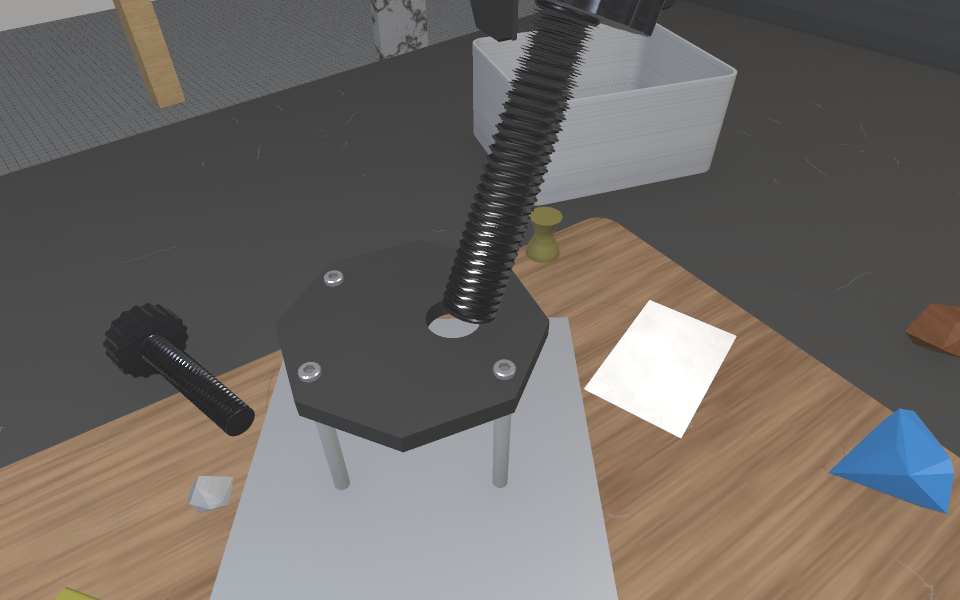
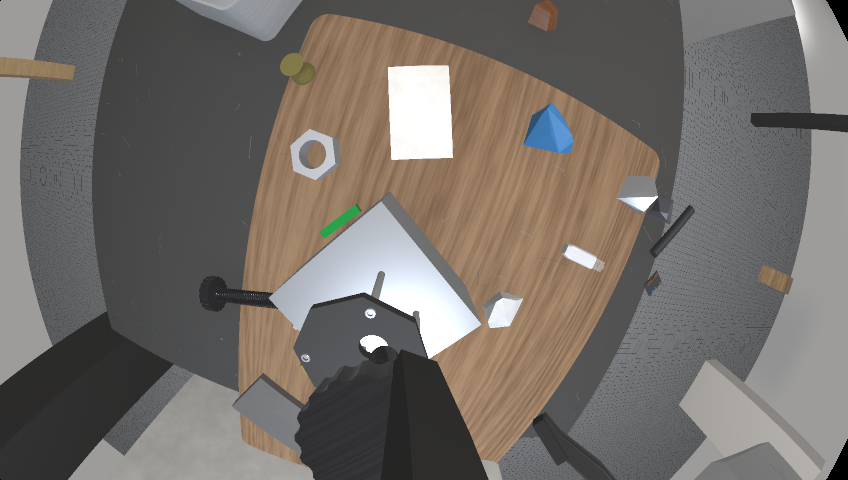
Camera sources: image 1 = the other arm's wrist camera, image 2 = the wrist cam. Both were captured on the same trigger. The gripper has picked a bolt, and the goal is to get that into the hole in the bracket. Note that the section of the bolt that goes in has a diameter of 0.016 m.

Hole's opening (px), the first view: [453, 317]
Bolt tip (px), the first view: [468, 310]
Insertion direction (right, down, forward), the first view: [0.00, 0.74, 0.67]
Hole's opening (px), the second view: [373, 347]
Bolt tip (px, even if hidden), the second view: [384, 359]
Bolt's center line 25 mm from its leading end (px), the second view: [383, 372]
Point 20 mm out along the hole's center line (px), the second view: [368, 370]
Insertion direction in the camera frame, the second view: [0.00, -0.25, 0.97]
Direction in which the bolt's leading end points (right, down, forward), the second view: [-0.07, 0.16, 0.99]
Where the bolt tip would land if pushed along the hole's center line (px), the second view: [385, 350]
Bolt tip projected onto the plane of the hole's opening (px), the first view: [468, 331]
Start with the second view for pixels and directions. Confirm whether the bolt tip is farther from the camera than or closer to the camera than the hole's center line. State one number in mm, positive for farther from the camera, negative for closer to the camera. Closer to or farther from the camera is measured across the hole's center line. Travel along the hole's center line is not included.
0.3
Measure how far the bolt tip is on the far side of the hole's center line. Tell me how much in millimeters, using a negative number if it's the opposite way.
0.3
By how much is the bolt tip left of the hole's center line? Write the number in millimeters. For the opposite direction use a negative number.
-7.1
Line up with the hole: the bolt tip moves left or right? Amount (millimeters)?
7.1 mm left
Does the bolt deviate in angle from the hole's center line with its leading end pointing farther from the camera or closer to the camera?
Farther
